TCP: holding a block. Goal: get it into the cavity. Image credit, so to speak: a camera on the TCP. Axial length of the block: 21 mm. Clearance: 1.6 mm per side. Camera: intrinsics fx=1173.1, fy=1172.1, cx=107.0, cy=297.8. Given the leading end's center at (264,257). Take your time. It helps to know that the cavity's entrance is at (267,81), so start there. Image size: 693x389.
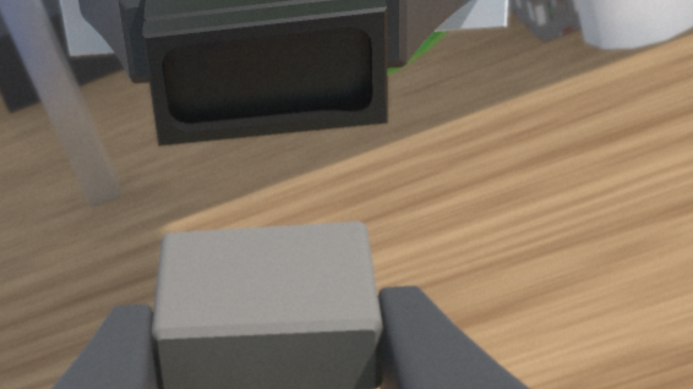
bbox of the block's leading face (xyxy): [167, 223, 360, 290]
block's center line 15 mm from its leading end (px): (266,331)
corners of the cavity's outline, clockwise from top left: (159,48), (371,24), (373,113), (170,133)
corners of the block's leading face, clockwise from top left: (167,235), (359,223), (360,280), (174,290)
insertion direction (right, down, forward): [0.06, -0.61, 0.79]
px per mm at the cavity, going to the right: 7.5
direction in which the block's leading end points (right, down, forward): [0.10, -0.58, 0.81]
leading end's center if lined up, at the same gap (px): (277,185)
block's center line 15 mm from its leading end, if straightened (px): (270,334)
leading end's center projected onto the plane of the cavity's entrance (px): (256,148)

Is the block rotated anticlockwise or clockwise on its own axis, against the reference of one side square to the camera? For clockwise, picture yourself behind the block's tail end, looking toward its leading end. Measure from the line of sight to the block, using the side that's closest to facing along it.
anticlockwise

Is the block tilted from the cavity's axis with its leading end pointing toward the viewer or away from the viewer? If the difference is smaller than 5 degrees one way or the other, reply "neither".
neither

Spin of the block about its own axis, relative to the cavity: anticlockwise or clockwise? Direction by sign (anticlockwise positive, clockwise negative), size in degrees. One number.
-1

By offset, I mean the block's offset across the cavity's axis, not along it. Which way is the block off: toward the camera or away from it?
Away from the camera, 10.2 mm.

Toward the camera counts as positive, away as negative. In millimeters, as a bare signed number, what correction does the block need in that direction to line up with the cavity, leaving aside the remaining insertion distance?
10.2

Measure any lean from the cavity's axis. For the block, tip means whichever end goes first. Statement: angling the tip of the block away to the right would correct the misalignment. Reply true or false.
false

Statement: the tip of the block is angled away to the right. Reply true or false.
true
